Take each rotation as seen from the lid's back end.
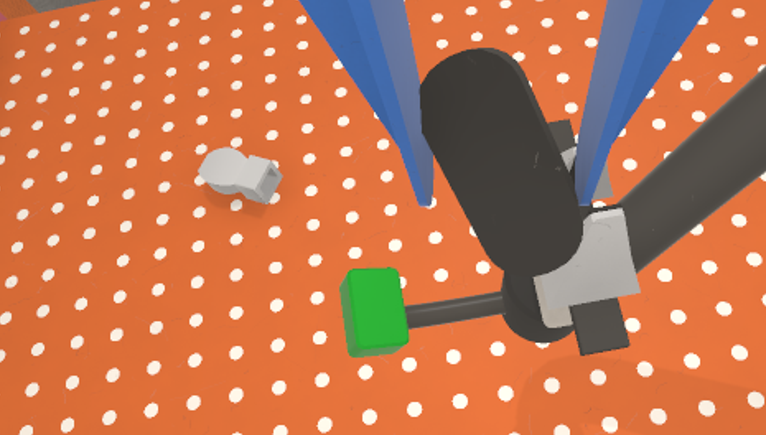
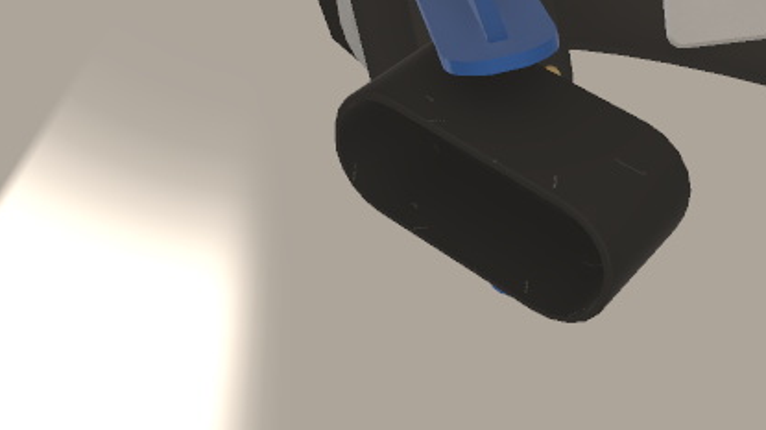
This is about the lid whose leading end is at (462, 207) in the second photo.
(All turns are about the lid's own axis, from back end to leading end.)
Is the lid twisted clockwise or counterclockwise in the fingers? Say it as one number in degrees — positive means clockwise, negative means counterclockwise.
-26.5
